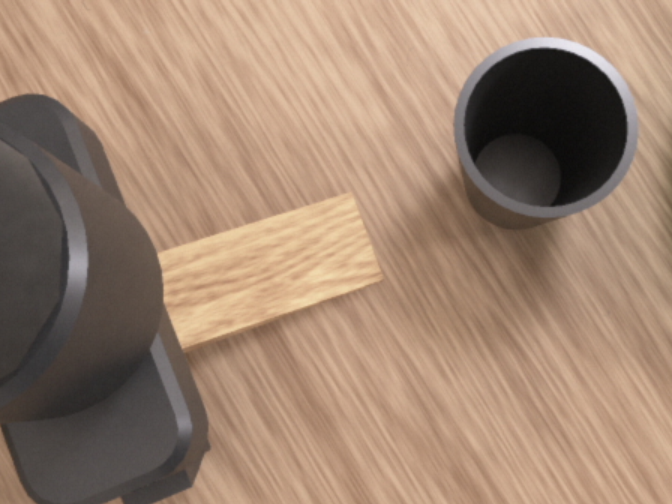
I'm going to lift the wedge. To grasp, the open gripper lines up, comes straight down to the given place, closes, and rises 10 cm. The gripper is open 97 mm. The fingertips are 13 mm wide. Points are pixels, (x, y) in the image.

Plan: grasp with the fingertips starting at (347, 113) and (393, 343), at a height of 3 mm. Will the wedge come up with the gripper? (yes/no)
no
